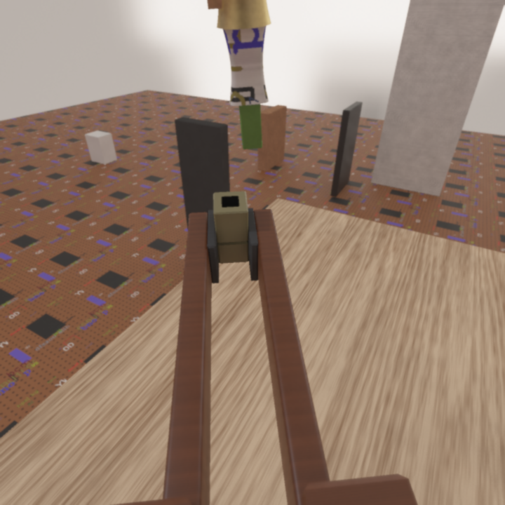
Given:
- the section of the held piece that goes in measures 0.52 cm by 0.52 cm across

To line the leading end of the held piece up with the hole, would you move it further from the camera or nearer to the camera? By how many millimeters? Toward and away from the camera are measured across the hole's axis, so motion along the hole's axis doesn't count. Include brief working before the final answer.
Tip at [252, 145], hole at [230, 201]
Gap along the axis ≈ 18.4 mm
Pushed straight in, it lands at [252, 199]
Its miss has a component of 1.7 px further from the camera
Scale that way ≈ 2.09 px/mm
Offset = 1.7 / 2.09 = 0.8 mm
Final answer: nearer, 0.8 mm

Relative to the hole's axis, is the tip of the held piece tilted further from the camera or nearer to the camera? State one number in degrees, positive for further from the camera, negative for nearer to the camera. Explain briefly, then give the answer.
If it were straight, the held piece would be seen about 60° from end-on
It's seen about 66° from end-on
Its back end leans 66 - 60 = 6° further from the camera, so its tip points nearer to the camera
Final answer: -6

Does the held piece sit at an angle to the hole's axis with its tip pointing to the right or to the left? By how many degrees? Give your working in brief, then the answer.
Tip at [252, 145]
30 mm back along its center line: [242, 7]
If it were straight, that would be at [251, 10]
The difference has a component of 8.6 px to the left
At about 4.86 px/mm, that's 8.6 / 4.86 = 1.8 mm
Its back end leans asin(1.8 / 30) = 3° that way, so its tip points to the right
Final answer: right, 3°

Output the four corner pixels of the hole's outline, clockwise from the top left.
[221, 196], [238, 195], [239, 206], [221, 207]

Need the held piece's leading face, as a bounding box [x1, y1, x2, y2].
[241, 140, 262, 149]

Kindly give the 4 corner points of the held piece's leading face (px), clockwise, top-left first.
[241, 141], [260, 140], [262, 148], [242, 149]

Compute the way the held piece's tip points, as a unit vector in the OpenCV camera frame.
[0.05, 0.75, 0.66]

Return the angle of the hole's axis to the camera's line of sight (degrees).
51°

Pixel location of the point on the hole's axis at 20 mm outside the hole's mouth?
[226, 141]
